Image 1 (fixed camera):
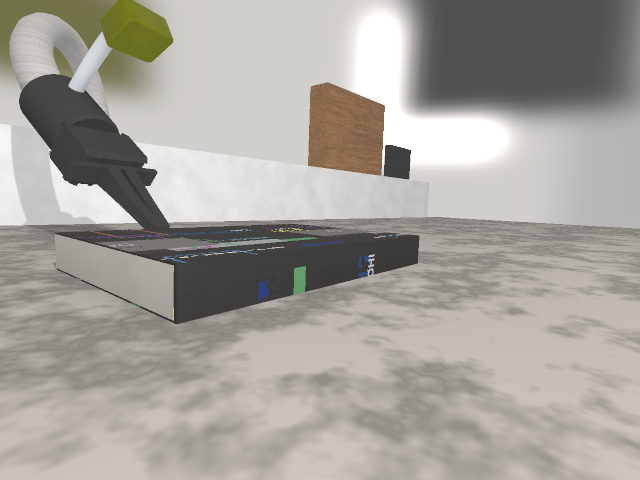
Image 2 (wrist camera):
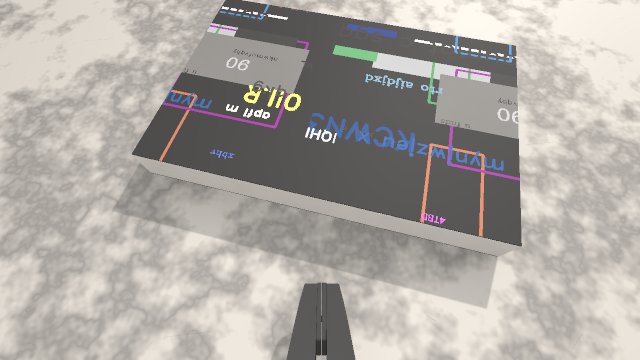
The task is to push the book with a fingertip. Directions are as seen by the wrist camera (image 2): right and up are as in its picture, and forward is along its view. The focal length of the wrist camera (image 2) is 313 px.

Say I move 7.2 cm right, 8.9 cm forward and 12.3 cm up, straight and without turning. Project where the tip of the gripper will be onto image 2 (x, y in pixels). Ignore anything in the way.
(412, 92)

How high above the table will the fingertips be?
-0.8 cm

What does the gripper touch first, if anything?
The book
